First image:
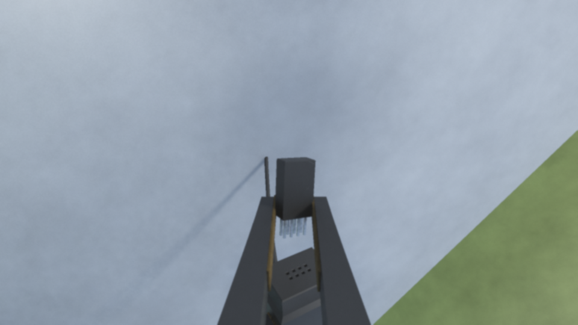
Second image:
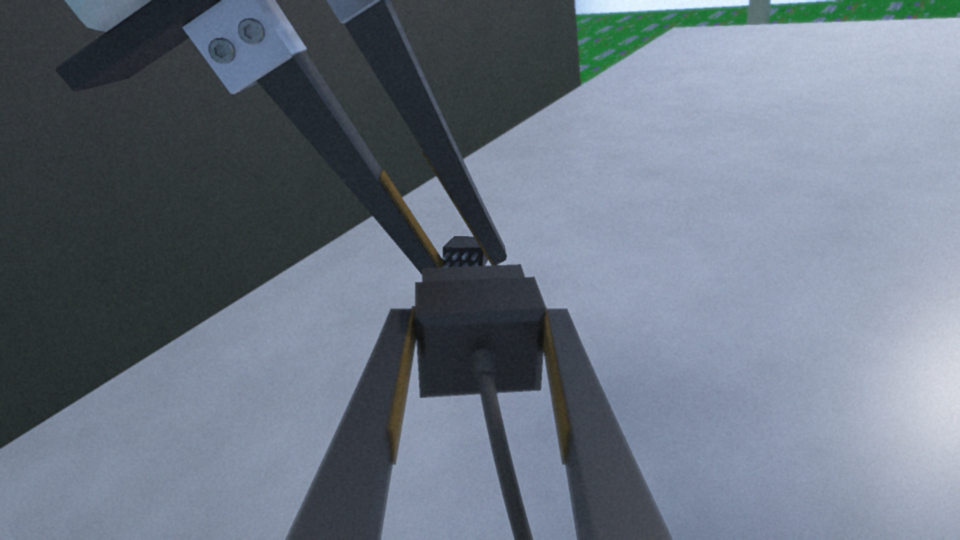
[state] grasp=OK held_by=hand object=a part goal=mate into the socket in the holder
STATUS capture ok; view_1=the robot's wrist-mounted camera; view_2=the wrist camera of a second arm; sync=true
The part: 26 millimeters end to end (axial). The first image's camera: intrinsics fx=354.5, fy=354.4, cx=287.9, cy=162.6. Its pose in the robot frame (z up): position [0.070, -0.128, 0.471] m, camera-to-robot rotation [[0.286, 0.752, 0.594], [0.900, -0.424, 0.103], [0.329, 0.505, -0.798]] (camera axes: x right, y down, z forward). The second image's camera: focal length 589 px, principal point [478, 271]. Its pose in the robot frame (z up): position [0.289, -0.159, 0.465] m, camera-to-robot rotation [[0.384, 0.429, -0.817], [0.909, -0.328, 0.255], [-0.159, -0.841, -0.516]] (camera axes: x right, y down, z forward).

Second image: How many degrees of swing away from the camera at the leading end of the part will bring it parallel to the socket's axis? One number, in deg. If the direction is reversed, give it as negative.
17
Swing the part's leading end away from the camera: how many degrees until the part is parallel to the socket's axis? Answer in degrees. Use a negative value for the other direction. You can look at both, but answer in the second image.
17
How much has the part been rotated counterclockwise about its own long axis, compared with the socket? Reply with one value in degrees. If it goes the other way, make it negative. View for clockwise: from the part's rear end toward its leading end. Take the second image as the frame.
-1
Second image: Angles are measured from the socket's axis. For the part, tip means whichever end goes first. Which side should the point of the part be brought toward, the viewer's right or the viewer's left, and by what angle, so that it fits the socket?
The viewer's right, 11°
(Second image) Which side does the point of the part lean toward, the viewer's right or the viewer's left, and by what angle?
The viewer's left, 11°
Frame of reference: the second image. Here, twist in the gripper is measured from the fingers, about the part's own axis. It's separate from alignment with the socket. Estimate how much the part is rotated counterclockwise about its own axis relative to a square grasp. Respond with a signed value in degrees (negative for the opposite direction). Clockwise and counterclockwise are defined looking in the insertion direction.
28
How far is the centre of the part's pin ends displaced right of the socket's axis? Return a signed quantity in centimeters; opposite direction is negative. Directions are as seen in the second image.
-0.2
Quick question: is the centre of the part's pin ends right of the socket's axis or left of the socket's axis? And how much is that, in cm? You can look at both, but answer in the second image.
Left, 0.2 cm
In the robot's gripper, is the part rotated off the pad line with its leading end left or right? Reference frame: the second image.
Left
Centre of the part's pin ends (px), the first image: [292, 235]
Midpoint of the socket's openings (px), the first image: [298, 271]
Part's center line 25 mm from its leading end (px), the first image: [296, 162]
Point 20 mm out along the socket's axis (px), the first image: [297, 229]
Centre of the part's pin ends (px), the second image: [458, 263]
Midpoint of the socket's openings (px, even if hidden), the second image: [471, 298]
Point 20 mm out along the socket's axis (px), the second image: [465, 260]
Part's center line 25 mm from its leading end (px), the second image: [471, 246]
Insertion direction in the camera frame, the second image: [0.09, 0.47, -0.88]
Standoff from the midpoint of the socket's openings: 1.8 cm
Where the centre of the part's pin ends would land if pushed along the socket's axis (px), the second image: [463, 298]
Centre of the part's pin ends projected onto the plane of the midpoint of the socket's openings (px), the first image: [293, 273]
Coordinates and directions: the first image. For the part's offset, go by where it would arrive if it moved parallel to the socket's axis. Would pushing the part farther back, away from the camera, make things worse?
No
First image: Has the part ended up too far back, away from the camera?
No
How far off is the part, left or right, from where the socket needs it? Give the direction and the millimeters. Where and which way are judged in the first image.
2 mm left
